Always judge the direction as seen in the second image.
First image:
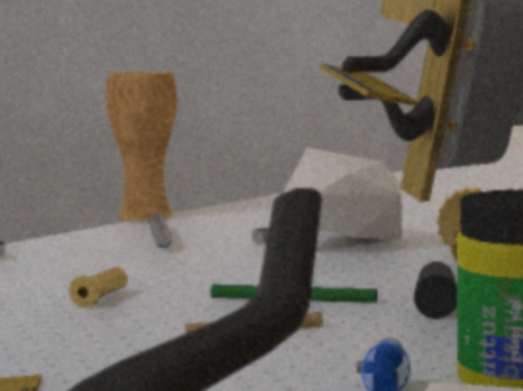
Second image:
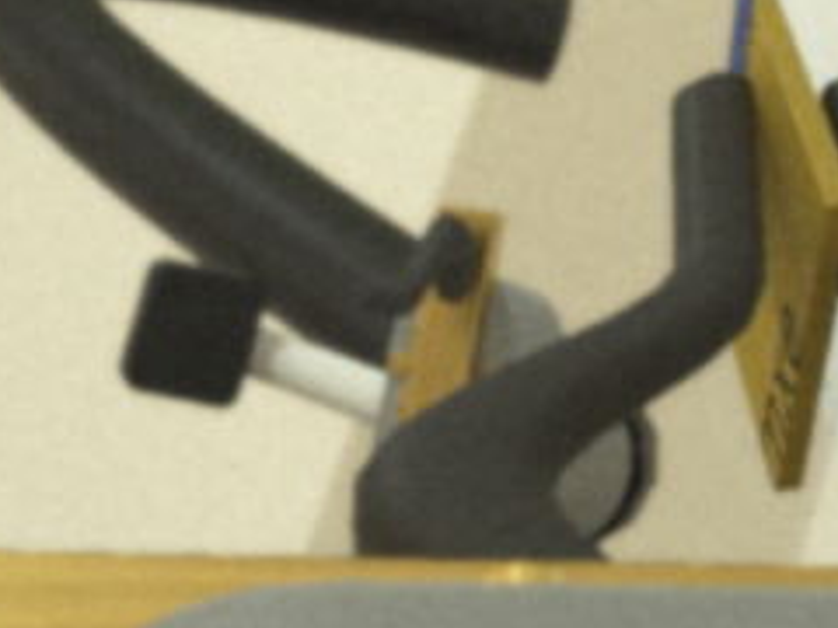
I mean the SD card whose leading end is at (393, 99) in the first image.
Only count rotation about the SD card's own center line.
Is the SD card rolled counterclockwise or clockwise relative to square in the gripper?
Counterclockwise
